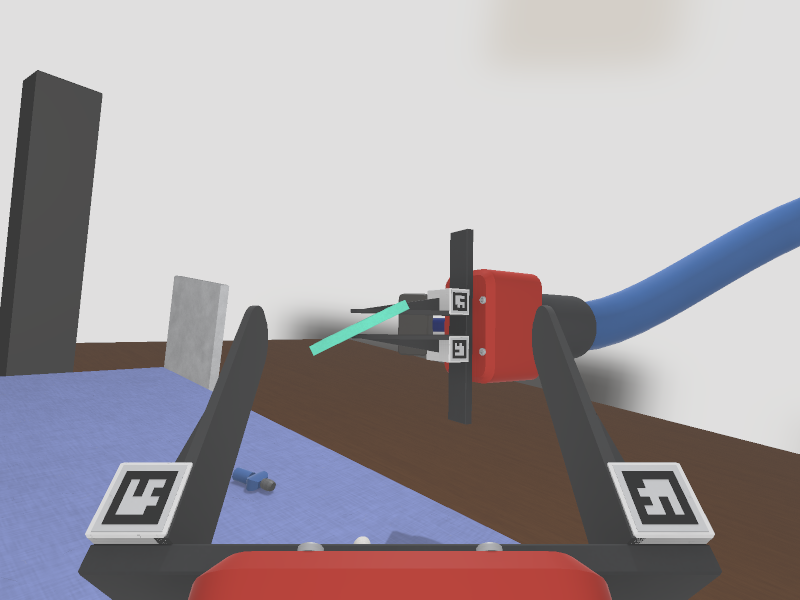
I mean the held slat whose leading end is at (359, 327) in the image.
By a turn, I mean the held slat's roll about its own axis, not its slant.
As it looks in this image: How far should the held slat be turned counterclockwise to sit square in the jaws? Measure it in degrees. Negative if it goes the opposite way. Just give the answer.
-27
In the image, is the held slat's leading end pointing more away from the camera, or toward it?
toward
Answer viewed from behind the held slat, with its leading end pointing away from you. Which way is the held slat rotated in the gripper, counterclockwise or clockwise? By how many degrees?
clockwise, 27°
